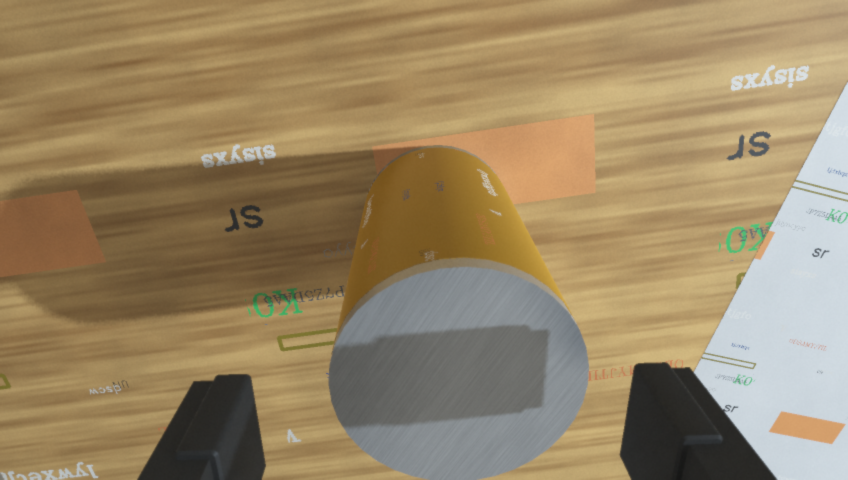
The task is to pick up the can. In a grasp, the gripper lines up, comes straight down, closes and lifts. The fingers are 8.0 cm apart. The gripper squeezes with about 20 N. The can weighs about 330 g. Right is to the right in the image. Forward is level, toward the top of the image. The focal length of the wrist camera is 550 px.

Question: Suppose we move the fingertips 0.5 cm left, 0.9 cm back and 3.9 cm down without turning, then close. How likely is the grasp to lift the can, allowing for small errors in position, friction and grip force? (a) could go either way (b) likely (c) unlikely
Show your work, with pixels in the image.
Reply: Open fingertips: (278, 353) and (554, 345)
Their height above the table: 10.2 cm
Way in: a finger hits the can at (585, 348).
Answer: c
